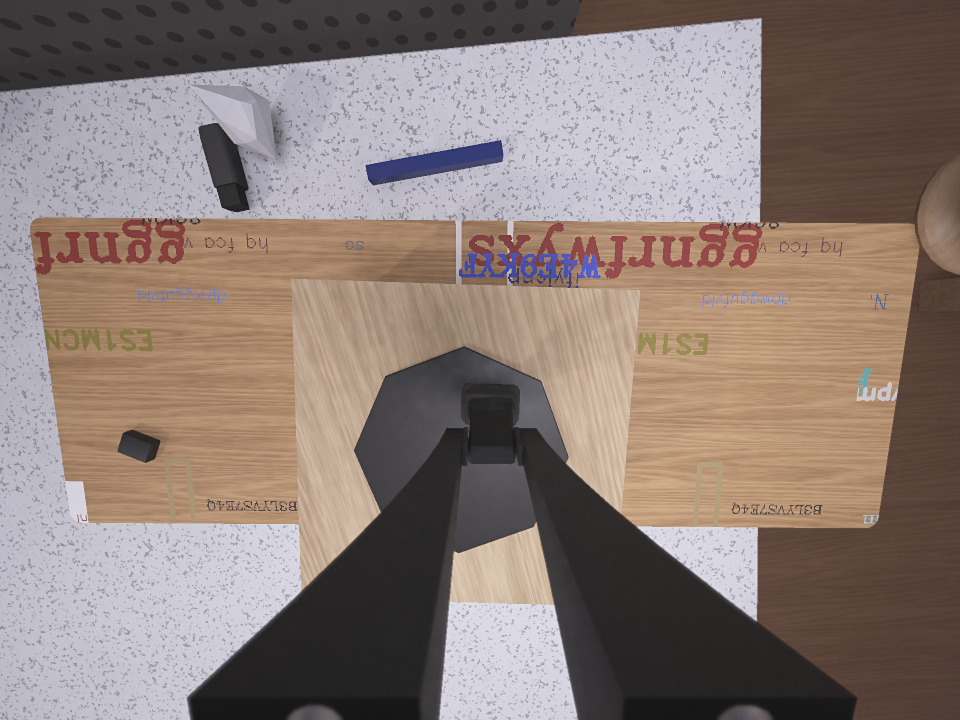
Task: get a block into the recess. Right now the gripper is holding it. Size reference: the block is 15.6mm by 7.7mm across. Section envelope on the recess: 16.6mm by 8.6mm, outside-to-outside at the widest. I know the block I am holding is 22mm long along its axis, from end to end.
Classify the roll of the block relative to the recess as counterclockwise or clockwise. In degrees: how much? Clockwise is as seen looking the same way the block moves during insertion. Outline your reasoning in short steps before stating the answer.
Across its leading end, its midline runs from (473, 416) to (509, 416)
Matched to the recess, that would run from (473, 416) to (509, 417)
So it's rolled about 2° counterclockwise
Answer: counterclockwise, 2°
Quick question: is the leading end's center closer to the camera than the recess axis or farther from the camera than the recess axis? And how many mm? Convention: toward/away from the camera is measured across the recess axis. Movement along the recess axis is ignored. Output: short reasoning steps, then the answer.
Leading end at (491, 416), recess at (490, 409)
Gap along the axis ≈ 6.8 mm
Pushed straight in, it lands at (490, 411)
Its miss has a component of 2.0 px farther from the camera
Scale that way ≈ 2.44 px/mm
Offset = 2.0 / 2.44 = 0.8 mm
Answer: farther, 0.8 mm
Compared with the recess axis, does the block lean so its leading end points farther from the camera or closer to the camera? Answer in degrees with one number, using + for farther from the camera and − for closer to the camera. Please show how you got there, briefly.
Leading end at (491, 416)
20 mm back along its center line: (491, 453)
If it were straight, that would be at (493, 433)
The difference has a component of 20.8 px farther from the camera
At about 2.93 px/mm, that's 20.8 / 2.93 = 7.1 mm
Its tail end leans asin(7.1 / 20) = 21° that way, so its leading end points closer to the camera
Answer: -21
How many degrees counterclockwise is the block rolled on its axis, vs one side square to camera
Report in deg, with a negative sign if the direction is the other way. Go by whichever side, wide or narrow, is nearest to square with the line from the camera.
-1
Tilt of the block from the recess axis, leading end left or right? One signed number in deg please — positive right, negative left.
4
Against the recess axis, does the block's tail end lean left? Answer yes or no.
yes
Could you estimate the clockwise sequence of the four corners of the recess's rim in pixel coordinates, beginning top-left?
(470, 398), (512, 399), (511, 421), (469, 419)
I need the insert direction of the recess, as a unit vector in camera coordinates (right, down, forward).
[0.00, -0.12, 0.99]
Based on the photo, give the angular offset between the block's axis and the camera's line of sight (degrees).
37°
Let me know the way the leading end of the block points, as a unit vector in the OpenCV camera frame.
[0.02, -0.47, 0.88]
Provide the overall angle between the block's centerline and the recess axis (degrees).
21°
